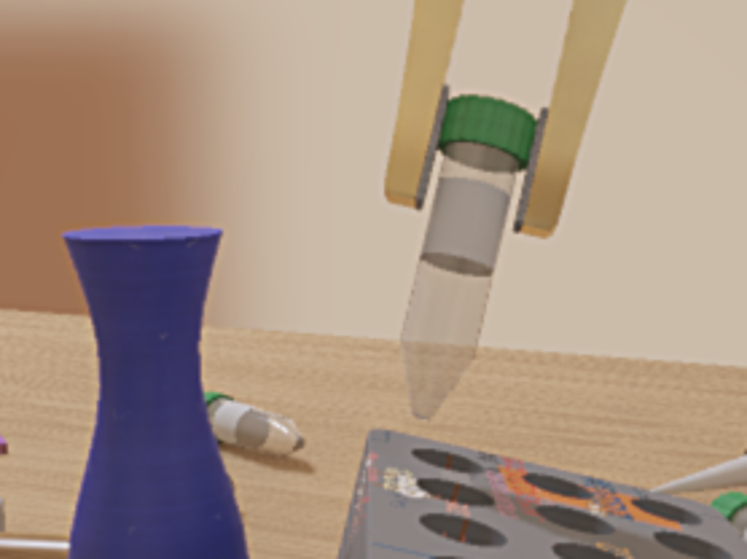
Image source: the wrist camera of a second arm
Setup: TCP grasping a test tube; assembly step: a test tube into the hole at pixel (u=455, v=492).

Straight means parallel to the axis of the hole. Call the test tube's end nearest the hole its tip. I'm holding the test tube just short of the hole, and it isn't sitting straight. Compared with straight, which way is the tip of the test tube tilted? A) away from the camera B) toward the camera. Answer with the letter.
B
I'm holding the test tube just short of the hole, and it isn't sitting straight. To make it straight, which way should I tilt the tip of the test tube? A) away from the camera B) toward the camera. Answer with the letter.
A
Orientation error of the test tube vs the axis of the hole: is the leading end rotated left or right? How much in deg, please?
Right, 1 degree
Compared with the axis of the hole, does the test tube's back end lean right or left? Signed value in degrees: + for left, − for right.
1
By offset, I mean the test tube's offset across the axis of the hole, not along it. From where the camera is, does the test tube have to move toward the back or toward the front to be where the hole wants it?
front
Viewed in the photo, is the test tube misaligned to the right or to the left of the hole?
Left
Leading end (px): (421, 417)
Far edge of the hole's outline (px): (456, 482)
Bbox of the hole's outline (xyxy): [414, 477, 495, 507]
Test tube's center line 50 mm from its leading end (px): (475, 187)
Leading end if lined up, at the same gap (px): (468, 439)
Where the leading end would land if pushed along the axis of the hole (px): (408, 468)
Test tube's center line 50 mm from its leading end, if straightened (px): (481, 178)
